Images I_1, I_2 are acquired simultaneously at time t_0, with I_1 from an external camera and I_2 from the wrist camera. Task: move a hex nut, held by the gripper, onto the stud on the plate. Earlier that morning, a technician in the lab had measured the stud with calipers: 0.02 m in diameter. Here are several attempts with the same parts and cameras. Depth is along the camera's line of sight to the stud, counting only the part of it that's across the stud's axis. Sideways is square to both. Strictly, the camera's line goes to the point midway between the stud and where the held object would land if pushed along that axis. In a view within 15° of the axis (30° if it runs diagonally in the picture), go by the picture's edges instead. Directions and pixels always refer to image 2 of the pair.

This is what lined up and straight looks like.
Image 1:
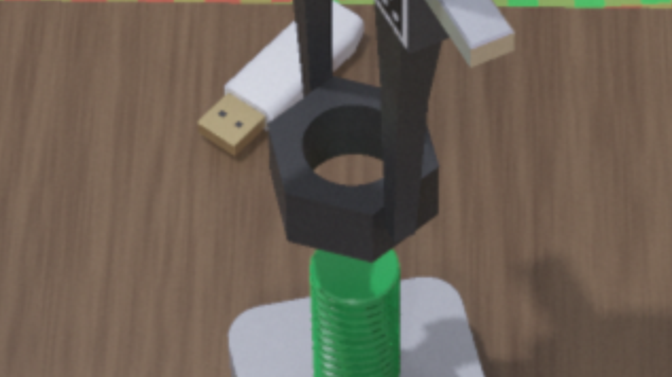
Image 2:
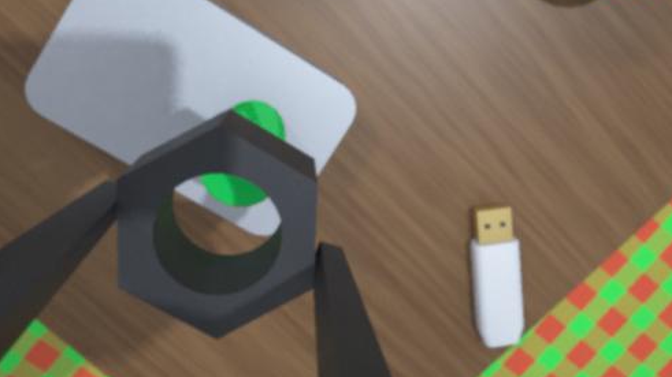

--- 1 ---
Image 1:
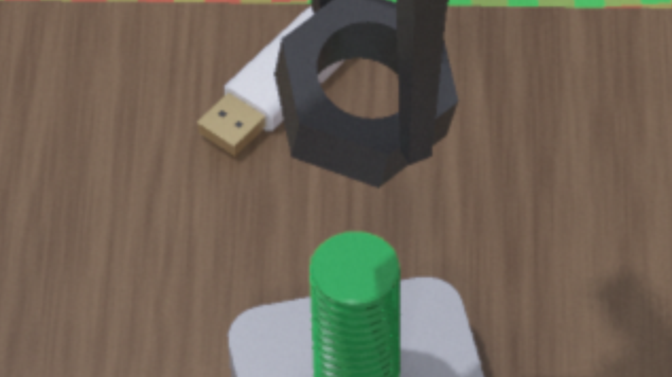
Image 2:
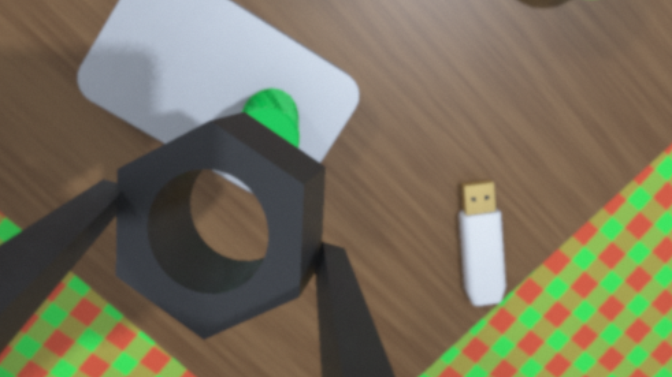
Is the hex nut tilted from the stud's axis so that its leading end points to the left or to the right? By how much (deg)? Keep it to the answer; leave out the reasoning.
15 degrees right
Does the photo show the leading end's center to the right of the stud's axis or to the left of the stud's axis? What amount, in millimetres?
1.8 mm left
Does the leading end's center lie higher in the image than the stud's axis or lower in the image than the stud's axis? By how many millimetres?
0.5 mm lower
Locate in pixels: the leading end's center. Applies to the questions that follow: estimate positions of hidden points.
(242, 207)

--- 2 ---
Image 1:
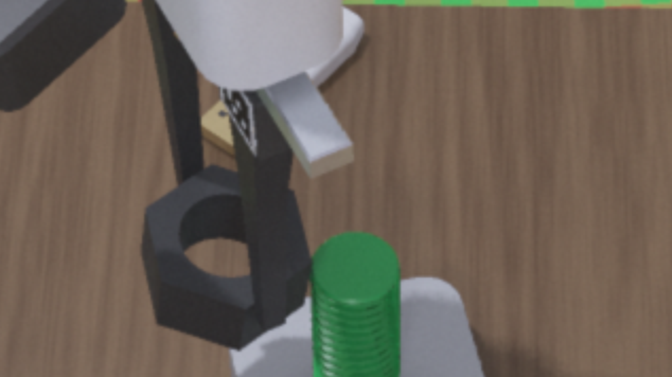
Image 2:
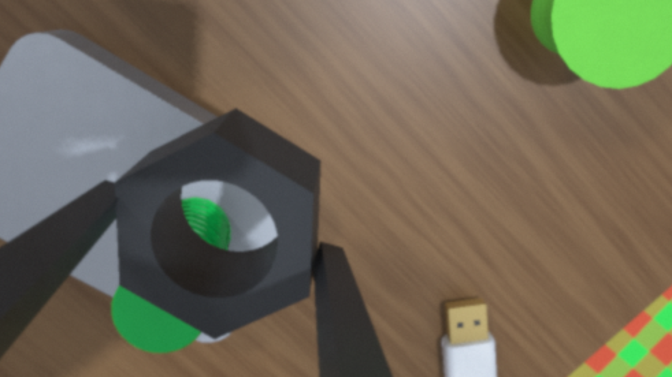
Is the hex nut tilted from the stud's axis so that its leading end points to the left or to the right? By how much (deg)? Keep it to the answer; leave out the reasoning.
5 degrees right
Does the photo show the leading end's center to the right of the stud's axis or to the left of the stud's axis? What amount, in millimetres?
6.0 mm right
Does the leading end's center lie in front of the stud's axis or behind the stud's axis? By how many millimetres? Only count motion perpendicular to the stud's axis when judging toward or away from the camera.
28.2 mm in front
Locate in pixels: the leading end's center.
(235, 201)

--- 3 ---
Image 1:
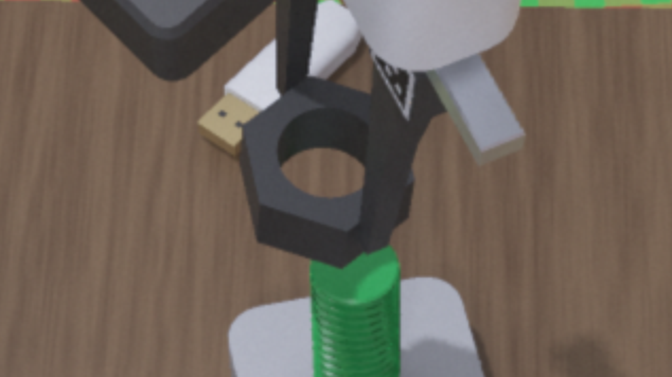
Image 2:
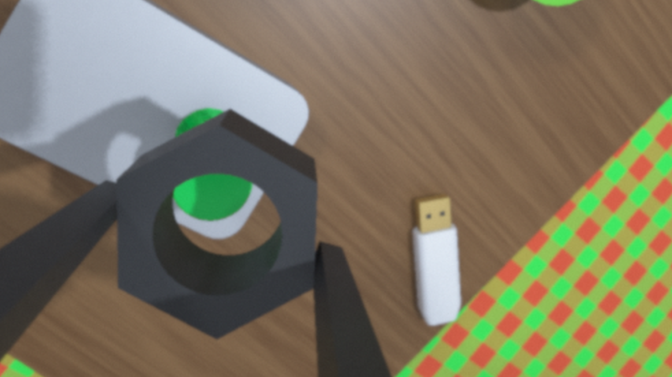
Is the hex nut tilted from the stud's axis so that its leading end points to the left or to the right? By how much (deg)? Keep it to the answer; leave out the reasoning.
9 degrees right
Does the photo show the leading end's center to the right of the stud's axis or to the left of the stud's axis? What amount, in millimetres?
3.0 mm right
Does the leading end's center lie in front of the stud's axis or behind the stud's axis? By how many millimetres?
6.0 mm in front
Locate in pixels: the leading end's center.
(229, 203)
